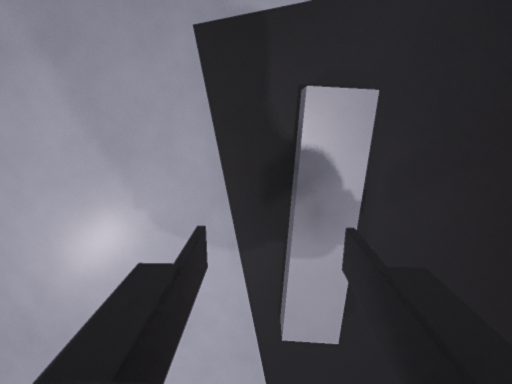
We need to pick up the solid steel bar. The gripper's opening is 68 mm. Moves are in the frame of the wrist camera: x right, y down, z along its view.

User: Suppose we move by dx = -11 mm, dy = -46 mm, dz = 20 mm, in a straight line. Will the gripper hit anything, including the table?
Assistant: Yes
